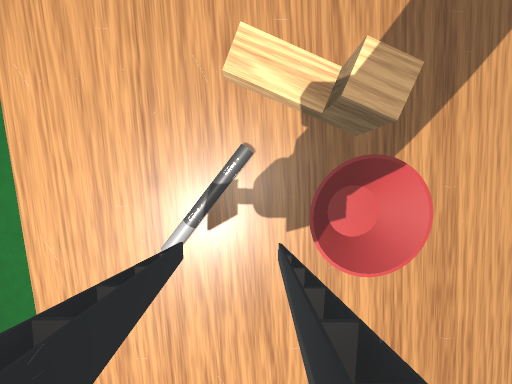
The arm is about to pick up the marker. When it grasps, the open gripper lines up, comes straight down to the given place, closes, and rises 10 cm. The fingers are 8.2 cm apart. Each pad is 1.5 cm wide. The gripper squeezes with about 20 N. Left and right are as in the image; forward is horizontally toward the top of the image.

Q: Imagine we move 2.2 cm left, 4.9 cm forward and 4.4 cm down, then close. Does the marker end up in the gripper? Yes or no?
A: Yes

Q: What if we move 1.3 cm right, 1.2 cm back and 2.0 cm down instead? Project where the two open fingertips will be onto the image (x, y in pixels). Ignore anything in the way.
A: (204, 254) and (288, 255)
